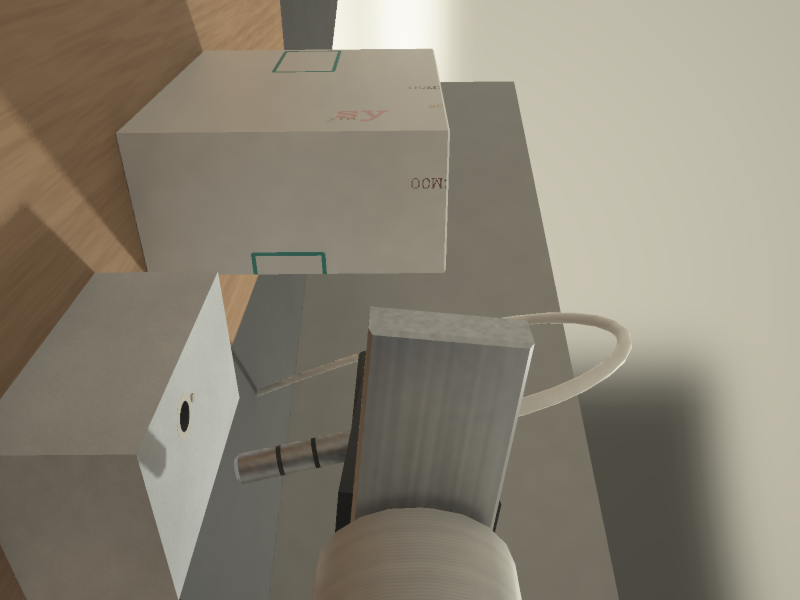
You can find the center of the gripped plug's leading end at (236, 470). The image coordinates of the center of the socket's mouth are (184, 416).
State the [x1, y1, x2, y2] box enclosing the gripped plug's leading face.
[234, 459, 239, 480]
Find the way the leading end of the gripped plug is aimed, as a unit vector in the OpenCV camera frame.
[-0.98, 0.20, -0.08]
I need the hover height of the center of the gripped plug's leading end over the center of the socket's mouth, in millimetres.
11.5 mm
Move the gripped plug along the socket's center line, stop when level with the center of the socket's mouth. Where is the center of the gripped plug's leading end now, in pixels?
(182, 470)
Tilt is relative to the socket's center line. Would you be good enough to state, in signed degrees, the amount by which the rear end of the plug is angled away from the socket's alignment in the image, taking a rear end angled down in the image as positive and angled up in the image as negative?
-11.6°
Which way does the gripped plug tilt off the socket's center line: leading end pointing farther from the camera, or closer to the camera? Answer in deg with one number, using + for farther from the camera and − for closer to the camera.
-2.4
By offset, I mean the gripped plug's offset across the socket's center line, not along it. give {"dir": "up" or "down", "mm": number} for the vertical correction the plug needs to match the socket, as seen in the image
{"dir": "up", "mm": 11.2}
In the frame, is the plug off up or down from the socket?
down
